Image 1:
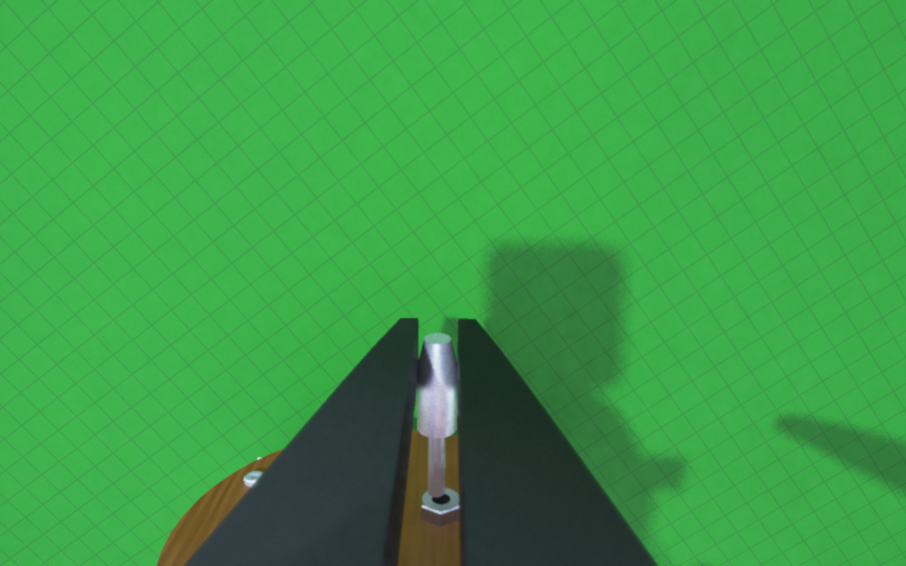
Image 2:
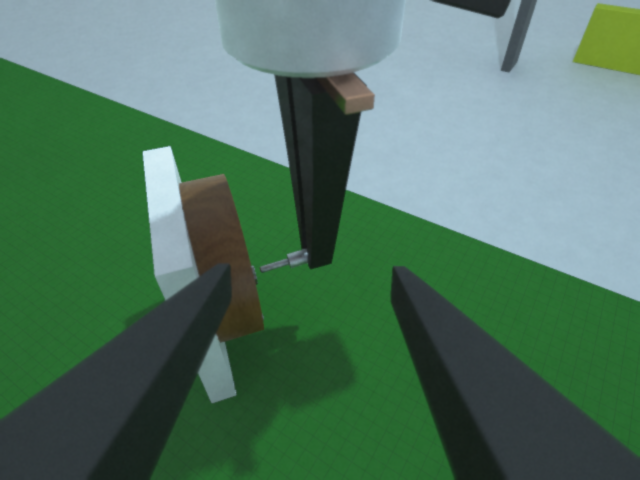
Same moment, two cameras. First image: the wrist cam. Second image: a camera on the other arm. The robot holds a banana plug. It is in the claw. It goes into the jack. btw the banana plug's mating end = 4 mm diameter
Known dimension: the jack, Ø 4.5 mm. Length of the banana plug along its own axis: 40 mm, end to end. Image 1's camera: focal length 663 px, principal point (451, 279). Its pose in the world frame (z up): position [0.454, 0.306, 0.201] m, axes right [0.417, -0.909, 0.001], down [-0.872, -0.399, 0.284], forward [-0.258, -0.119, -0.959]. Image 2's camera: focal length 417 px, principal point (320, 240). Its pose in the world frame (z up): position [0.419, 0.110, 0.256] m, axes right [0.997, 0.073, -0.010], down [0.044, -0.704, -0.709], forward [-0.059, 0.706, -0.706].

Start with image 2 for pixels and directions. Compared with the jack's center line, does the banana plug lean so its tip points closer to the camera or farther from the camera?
farther
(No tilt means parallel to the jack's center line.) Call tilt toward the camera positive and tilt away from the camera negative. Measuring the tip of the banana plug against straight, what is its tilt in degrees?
-2°
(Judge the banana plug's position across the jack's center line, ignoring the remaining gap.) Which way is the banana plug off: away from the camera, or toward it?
toward
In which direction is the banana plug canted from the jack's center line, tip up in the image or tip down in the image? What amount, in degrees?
2° down
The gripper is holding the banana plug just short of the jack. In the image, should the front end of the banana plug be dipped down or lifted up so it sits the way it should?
up
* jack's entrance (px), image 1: (441, 498)
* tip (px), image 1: (436, 493)
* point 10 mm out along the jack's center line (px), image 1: (441, 462)
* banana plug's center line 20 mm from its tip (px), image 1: (436, 419)
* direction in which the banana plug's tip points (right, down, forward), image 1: [-0.01, 0.94, 0.34]
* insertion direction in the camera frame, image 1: [-0.01, 0.96, 0.28]
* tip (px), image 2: (260, 270)
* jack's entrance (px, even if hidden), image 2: (255, 275)
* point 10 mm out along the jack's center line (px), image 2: (271, 271)
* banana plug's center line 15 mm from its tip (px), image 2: (284, 262)
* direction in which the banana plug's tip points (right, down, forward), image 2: [-0.94, 0.28, -0.19]
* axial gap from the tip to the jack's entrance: 3.3 mm
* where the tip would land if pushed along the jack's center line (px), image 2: (254, 271)
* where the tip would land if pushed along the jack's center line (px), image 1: (436, 505)
